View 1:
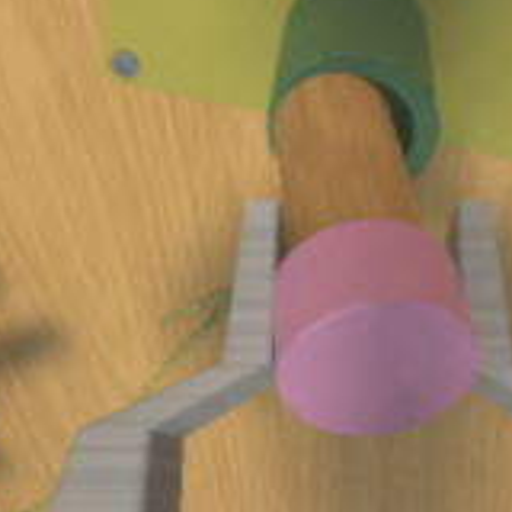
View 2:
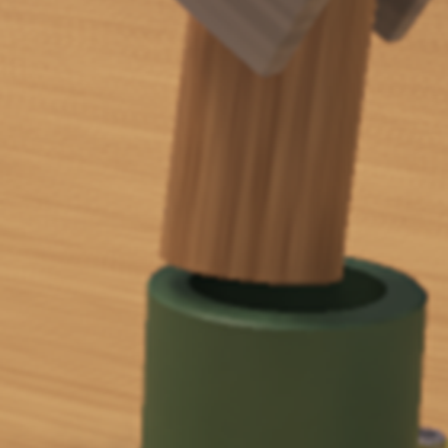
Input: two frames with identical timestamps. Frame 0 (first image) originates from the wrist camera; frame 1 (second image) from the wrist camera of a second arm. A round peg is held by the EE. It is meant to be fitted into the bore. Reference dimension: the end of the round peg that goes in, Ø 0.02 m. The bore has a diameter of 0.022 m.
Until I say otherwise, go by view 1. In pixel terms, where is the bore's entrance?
(353, 133)

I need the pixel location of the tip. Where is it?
(332, 125)

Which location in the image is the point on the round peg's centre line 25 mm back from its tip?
(350, 215)

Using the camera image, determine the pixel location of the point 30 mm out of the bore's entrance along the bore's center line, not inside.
(350, 241)

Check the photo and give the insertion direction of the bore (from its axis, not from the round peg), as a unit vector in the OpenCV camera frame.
[0.00, -0.66, 0.75]

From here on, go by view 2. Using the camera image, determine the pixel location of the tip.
(250, 265)

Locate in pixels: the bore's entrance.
(288, 284)

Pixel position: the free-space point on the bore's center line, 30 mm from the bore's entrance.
(301, 14)

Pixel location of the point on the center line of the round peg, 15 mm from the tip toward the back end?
(266, 129)

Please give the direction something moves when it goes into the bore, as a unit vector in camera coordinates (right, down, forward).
[-0.06, 0.98, 0.18]

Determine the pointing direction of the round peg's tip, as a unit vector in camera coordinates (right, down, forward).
[-0.12, 0.99, 0.06]

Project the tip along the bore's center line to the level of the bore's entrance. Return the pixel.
(249, 286)

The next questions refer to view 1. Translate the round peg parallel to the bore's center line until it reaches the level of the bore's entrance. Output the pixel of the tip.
(333, 118)

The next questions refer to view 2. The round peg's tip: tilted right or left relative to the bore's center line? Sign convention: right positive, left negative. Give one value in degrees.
-4

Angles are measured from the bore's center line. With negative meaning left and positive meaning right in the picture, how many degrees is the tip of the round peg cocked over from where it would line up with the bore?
-4°

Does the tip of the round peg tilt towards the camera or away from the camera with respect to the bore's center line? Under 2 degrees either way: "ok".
towards

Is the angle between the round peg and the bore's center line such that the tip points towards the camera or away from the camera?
towards

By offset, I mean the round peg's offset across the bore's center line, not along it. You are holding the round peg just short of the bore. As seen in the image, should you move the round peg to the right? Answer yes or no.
Yes

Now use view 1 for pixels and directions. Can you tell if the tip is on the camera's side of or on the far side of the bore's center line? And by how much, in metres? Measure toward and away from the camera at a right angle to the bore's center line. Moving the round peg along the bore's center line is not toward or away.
0.0027 m to the camera's side

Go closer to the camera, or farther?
Farther.

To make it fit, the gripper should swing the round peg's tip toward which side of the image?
Right
